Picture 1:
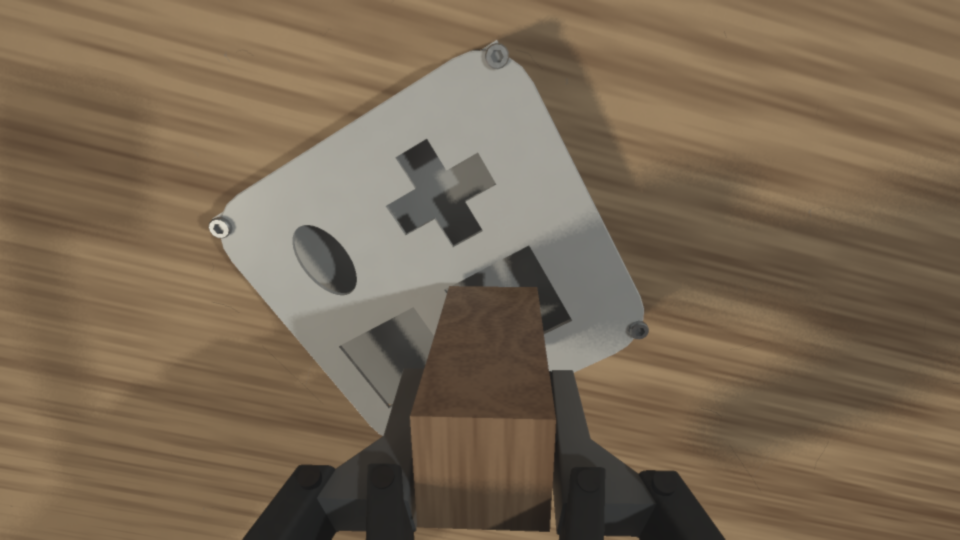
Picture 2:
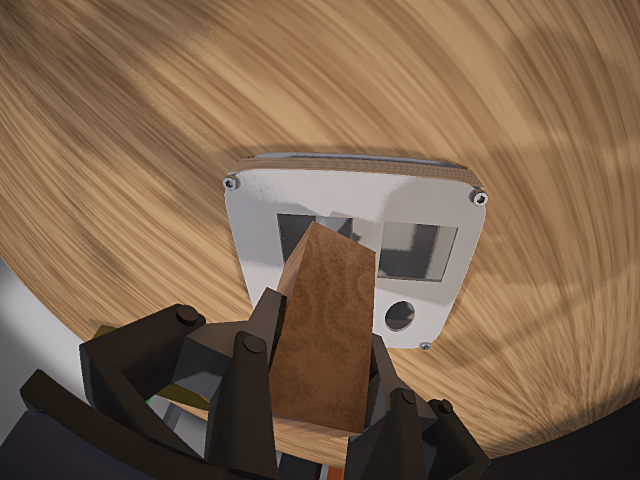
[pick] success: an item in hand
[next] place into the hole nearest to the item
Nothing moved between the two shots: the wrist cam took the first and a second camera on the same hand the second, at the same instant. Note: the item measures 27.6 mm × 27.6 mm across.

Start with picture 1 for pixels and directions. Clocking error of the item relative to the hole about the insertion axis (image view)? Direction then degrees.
CW 29 deg
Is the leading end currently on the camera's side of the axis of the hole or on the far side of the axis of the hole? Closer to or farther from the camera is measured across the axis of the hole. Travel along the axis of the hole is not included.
Far side
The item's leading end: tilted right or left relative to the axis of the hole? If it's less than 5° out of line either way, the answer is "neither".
neither
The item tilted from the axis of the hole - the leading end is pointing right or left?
Right
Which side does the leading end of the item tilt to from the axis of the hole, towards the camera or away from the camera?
Away
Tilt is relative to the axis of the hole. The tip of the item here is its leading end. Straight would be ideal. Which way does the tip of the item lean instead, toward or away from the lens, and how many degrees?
Away from the lens, 4°
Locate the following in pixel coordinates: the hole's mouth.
(509, 305)
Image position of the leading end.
(492, 326)
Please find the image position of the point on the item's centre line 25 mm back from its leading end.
(490, 366)
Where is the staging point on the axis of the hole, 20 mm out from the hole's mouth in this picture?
(512, 336)
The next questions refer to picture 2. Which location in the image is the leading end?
(328, 257)
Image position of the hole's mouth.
(315, 246)
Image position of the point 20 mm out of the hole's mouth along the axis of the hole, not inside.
(306, 278)
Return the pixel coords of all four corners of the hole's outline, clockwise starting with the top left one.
(276, 213), (353, 218), (350, 276), (284, 269)
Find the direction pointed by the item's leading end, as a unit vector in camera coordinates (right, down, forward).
[0.17, -0.66, 0.73]
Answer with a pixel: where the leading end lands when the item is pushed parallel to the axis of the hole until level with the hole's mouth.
(330, 246)
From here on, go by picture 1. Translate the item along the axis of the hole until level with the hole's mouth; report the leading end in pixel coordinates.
(492, 315)
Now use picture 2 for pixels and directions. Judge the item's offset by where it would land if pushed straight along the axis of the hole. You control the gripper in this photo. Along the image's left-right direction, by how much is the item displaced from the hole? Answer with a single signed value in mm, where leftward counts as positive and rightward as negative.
-6.4 mm
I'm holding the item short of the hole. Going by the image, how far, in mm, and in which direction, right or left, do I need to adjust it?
6.4 mm, left
